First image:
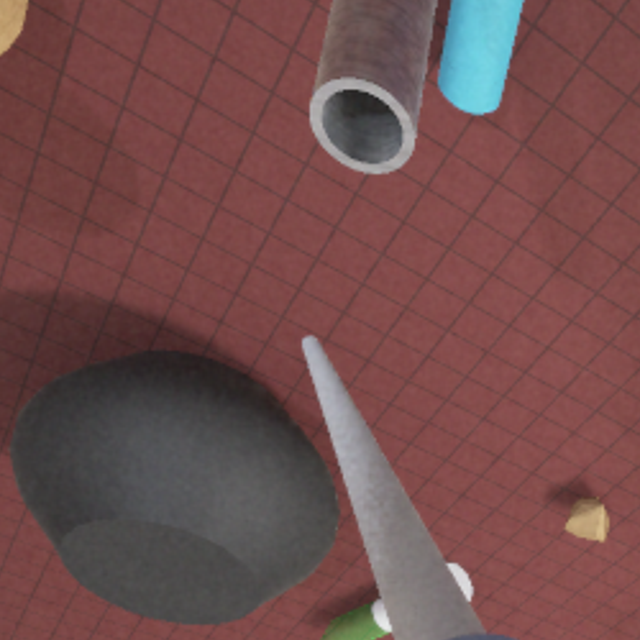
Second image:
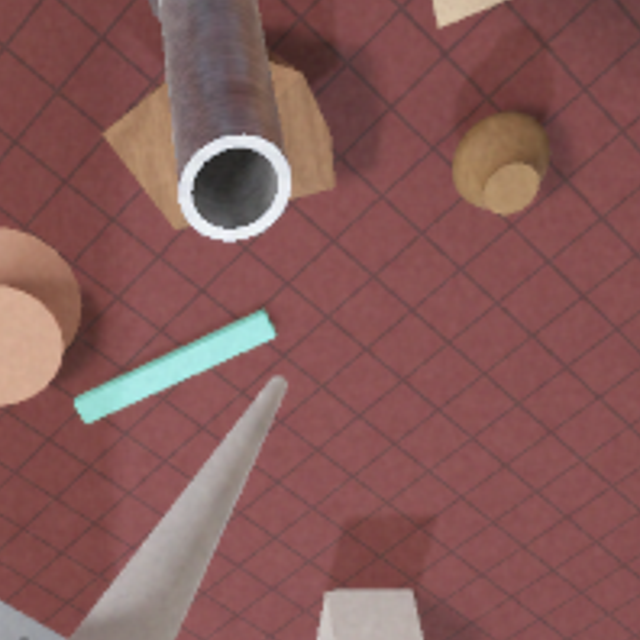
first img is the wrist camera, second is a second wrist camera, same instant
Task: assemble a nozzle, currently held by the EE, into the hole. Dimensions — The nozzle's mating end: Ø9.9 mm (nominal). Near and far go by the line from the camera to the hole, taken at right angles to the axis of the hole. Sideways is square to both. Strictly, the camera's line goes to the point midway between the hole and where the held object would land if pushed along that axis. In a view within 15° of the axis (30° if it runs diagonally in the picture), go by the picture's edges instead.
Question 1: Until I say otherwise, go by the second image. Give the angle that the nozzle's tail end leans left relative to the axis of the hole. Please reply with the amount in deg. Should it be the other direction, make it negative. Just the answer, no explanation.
25
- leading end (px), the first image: (310, 342)
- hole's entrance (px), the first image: (362, 127)
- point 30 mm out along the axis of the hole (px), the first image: (332, 293)
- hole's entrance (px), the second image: (234, 189)
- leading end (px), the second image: (278, 384)
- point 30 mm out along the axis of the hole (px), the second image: (257, 338)
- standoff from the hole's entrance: 3.81 cm
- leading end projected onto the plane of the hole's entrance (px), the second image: (247, 189)
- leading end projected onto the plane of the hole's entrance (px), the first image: (350, 127)
